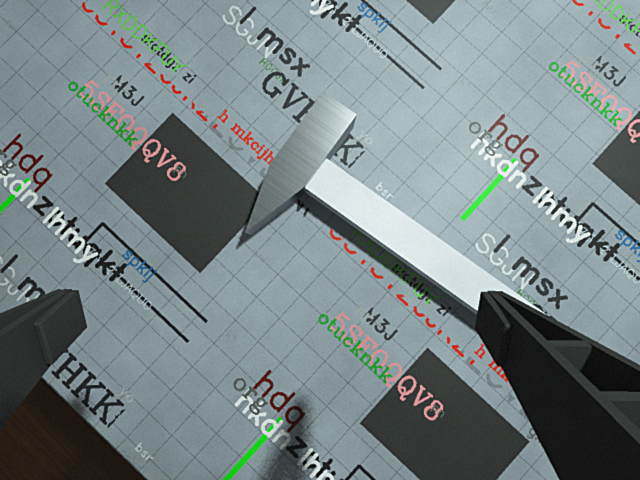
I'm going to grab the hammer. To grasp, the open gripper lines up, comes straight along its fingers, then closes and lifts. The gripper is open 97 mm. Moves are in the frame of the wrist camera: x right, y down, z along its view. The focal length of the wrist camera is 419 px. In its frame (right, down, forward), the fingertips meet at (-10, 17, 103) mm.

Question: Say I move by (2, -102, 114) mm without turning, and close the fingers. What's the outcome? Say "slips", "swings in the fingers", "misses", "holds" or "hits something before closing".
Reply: misses
